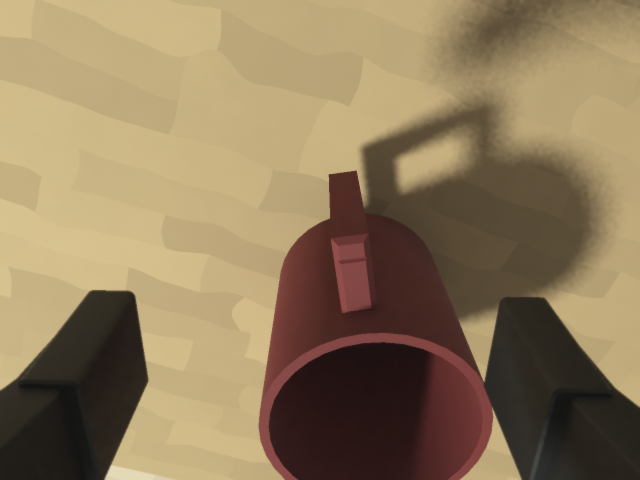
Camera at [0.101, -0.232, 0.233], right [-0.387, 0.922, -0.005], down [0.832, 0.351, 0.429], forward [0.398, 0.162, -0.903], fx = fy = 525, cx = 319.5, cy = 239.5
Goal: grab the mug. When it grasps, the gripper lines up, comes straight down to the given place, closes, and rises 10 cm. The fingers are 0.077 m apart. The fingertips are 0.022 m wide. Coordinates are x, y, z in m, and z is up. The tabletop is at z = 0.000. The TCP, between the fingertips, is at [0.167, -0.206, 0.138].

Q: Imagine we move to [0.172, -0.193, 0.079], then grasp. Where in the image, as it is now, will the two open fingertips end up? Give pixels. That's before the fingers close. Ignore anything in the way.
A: [231, 258] and [464, 262]

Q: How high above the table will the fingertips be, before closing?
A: 0.079 m

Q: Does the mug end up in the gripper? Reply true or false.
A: true

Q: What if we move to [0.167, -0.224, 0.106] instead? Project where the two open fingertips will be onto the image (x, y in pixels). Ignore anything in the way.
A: [113, 246] and [397, 251]

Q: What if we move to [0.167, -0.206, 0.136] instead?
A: [145, 333] and [488, 338]
